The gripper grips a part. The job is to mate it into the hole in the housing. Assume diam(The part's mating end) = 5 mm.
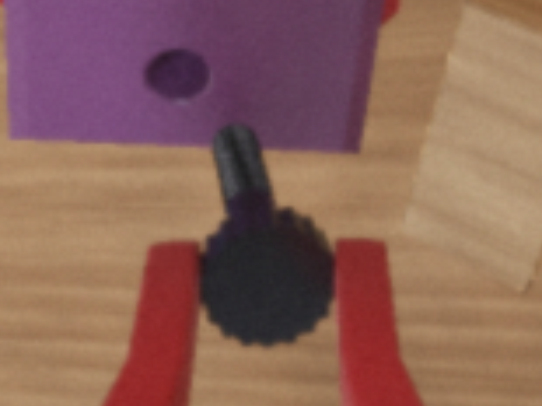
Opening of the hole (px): x=178, y=77
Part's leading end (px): x=234, y=144
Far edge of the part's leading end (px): x=234, y=165
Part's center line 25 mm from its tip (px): x=265, y=268
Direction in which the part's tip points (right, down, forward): [-0.16, -0.34, 0.93]
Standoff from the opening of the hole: 3 mm
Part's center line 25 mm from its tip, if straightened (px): x=236, y=328
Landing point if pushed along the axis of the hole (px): x=234, y=126
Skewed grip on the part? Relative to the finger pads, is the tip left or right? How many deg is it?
Left, 8°
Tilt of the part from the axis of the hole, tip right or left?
Left
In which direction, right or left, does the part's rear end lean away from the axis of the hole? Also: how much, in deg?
Right, 5°
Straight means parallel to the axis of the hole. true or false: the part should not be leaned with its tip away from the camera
true
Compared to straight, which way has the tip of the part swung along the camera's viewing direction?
Away from the camera
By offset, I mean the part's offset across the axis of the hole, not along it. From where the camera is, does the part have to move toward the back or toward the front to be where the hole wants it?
front
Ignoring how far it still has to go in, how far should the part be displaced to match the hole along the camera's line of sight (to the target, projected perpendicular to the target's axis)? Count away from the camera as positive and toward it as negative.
-6 mm
